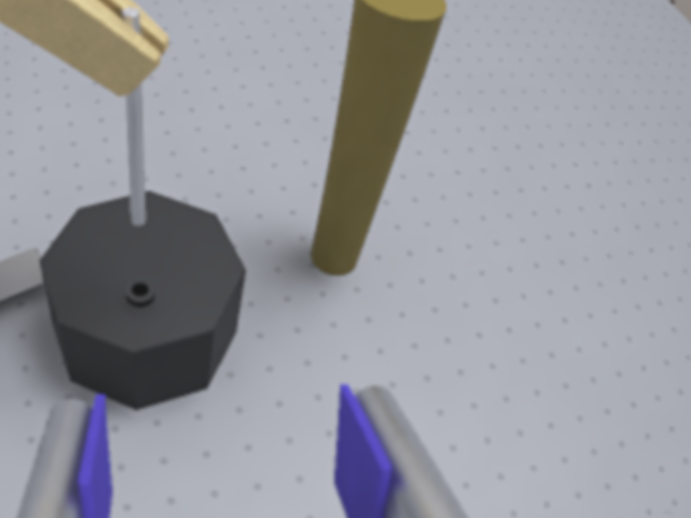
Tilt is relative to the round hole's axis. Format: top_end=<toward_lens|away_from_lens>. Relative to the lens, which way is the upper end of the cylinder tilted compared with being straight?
top_end=away_from_lens
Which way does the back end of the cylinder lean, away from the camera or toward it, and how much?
Away from the camera, 6 degrees.
